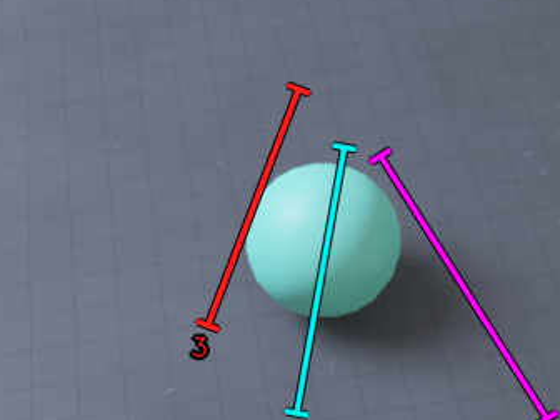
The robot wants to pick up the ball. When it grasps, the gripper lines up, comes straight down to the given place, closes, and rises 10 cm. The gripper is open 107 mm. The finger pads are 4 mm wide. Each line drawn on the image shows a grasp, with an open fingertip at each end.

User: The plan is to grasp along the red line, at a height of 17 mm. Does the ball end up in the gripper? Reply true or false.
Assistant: false
